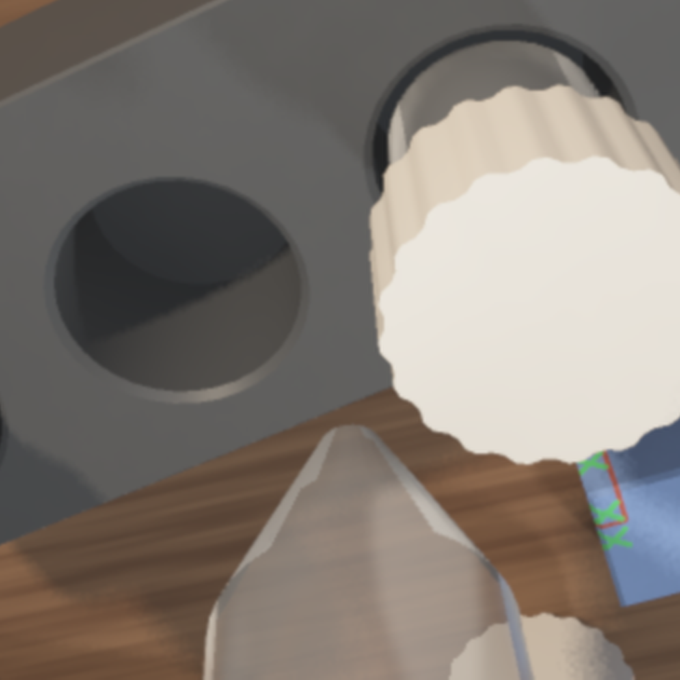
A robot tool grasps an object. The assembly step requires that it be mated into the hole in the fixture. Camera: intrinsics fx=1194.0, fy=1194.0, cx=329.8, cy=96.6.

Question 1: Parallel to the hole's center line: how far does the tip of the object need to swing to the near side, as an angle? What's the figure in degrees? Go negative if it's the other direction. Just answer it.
-1
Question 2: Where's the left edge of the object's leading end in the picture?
[318, 449]
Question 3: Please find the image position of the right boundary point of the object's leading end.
[382, 451]
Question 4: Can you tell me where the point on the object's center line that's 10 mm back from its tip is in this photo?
[357, 547]
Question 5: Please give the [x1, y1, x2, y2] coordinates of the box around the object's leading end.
[318, 424, 383, 475]
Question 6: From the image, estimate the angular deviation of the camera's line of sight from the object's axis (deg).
41
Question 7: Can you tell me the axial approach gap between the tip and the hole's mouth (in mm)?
21.1
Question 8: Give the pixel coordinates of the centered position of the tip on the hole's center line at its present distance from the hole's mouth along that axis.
[150, 444]
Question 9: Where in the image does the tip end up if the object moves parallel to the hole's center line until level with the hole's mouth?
[342, 300]
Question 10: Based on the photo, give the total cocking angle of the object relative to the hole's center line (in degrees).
1
